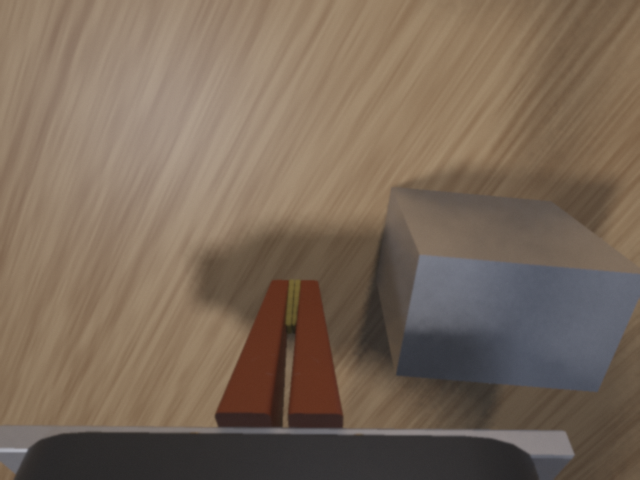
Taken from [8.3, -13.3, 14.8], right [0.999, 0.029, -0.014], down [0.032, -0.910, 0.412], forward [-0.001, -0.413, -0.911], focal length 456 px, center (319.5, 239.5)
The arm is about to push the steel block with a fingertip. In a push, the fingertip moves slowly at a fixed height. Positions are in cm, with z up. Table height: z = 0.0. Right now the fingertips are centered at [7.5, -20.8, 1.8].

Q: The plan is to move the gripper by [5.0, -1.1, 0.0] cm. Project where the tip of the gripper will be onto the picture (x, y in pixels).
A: [443, 317]

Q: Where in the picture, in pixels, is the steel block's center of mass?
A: [482, 277]

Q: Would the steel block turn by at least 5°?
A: Yes.

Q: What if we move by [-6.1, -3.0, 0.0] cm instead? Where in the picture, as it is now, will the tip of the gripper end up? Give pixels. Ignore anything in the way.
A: [123, 351]
